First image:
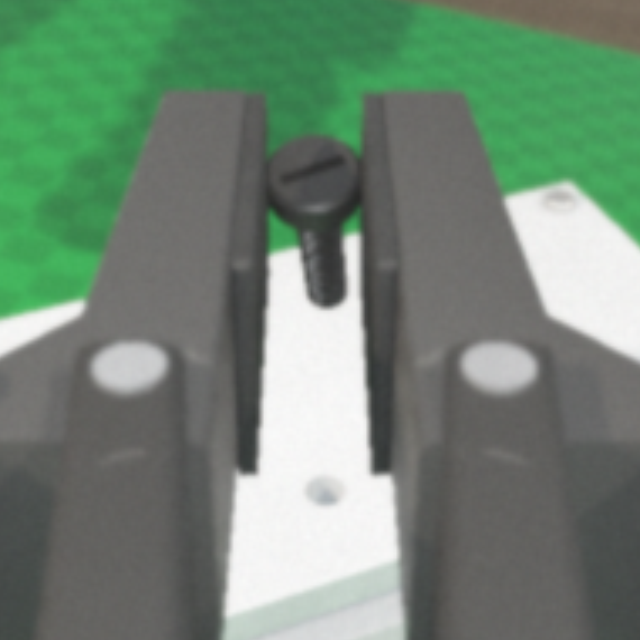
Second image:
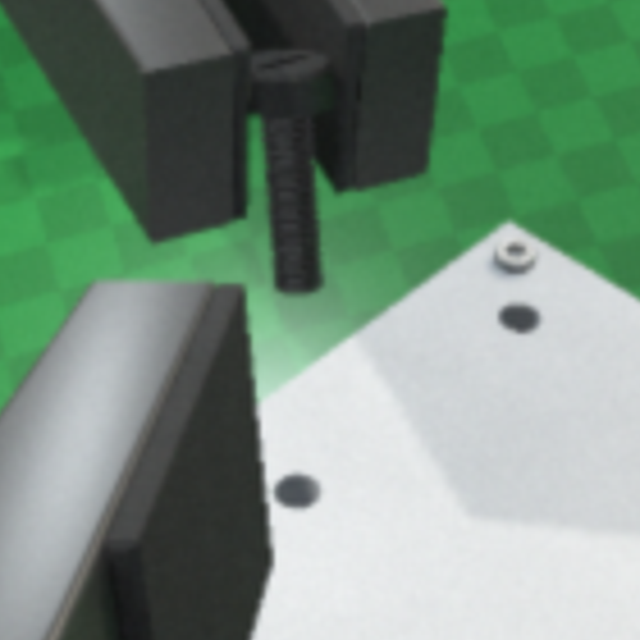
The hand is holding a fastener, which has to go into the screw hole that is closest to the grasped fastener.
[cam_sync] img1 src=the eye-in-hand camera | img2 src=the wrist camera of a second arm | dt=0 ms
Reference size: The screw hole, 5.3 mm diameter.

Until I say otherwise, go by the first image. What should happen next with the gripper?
Tilt the fastener's tail end 4° right and 20° farther from the camera, pivoting on its tip. Move the fastener 0.6 mm closer to the camera. Then guide it straight in.
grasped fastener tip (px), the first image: [327, 292]
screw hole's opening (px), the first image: [325, 490]
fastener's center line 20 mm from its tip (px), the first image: [314, 184]
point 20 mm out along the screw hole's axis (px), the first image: [326, 370]
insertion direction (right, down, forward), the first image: [0.00, 0.82, 0.58]
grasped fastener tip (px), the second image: [299, 286]
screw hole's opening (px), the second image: [297, 491]
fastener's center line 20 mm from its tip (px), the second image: [283, 87]
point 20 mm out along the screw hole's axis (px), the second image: [296, 362]
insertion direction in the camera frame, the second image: [-0.12, 0.67, 0.73]
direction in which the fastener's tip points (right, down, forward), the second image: [-0.01, 0.88, 0.47]
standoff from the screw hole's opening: 31.0 mm
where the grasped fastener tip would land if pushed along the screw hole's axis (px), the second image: [299, 495]
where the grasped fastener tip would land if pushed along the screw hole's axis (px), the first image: [324, 486]
